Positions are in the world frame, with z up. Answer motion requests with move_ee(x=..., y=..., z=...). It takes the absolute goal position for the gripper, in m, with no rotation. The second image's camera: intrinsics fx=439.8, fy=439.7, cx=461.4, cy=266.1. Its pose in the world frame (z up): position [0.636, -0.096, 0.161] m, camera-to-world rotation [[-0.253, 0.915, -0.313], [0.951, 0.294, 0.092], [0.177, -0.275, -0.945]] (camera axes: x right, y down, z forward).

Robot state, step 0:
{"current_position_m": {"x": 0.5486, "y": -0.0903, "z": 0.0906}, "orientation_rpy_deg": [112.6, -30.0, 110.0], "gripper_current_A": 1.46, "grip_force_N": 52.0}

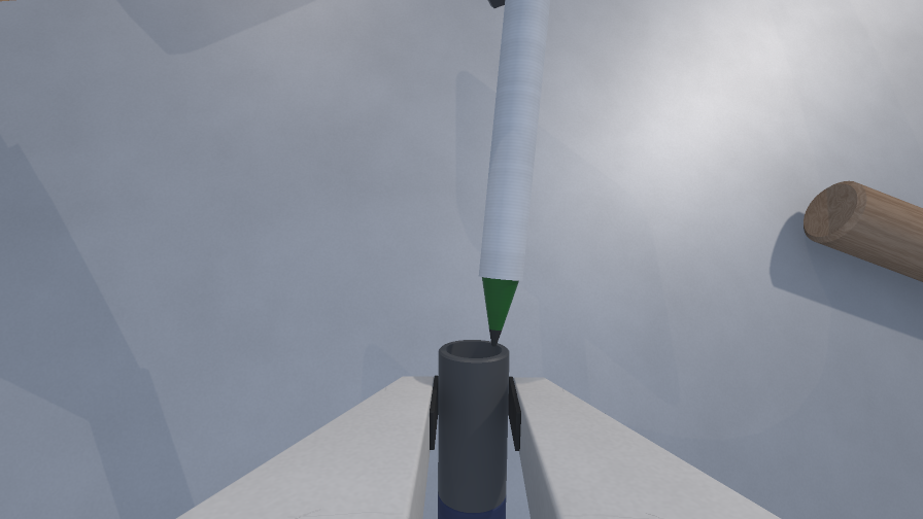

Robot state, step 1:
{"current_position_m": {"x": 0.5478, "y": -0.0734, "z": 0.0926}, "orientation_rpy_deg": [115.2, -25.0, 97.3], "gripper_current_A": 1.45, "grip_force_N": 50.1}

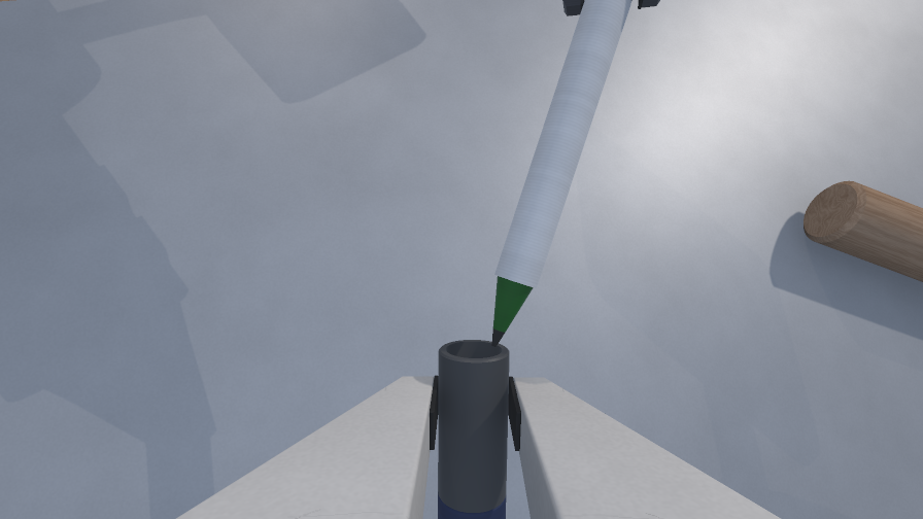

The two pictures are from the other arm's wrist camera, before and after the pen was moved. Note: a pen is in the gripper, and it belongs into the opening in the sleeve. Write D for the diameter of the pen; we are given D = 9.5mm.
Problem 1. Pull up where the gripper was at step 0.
{"x": 0.5486, "y": -0.0903, "z": 0.0906}
